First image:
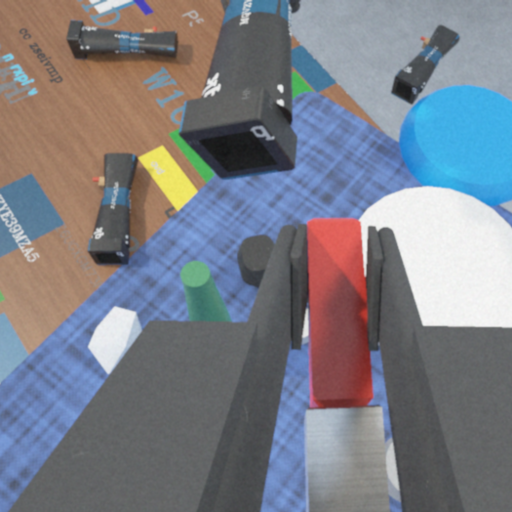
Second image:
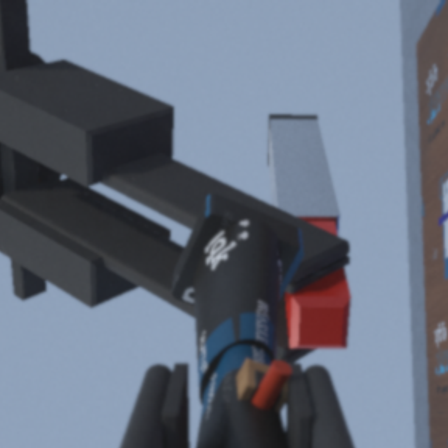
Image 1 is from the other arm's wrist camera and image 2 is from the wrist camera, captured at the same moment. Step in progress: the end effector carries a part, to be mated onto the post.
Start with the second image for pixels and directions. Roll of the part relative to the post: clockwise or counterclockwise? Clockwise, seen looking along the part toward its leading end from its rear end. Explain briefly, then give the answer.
Across its leading end, its midline runs from [190, 233] to [282, 269]
Matched to the post, that would run from [186, 251] to [287, 252]
So it's rolled about 23° clockwise
Answer: Clockwise

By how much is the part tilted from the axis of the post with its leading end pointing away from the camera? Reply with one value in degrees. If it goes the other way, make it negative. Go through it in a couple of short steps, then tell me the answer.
If it were straight, the part would be seen about 24° from end-on
It's seen about 29° from end-on
Its rear end leans 29 - 24 = 5° away from the camera, so its leading end points toward the camera
Answer: -5

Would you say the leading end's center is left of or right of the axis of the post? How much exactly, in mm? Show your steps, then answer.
Leading end at [236, 252], post at [320, 326]
Gap along the axis ≈ 9.8 mm
Pushed straight on, it lands at [237, 232]
Its miss has a component of 75.4 px left
Scale that way ≈ 4.51 px/mm
Offset = 75.4 / 4.51 = 16.7 mm
Answer: Left, 16.7 mm

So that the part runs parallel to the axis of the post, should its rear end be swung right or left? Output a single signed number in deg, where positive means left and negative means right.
0

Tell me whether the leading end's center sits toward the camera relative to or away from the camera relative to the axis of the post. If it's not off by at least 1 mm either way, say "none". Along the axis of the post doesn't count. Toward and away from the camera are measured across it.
Toward

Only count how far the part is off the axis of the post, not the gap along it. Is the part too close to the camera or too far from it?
Too close

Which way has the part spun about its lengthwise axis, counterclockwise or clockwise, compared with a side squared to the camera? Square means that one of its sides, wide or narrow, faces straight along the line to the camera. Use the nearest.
Clockwise

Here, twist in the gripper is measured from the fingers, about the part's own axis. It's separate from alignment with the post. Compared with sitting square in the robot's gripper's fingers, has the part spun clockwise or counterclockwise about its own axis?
Clockwise
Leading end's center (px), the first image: [239, 152]
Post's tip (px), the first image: [332, 227]
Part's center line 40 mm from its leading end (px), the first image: [256, 22]
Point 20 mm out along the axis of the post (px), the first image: [329, 161]
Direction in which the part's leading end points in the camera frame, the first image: [-0.04, 0.92, -0.39]
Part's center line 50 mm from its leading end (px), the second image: [237, 405]
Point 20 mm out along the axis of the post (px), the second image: [327, 372]
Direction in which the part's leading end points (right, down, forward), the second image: [-0.03, -0.65, 0.76]
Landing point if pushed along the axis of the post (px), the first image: [238, 189]

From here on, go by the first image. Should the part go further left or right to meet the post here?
right

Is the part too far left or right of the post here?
left

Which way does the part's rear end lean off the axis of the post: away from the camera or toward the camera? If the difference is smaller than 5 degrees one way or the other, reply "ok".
ok
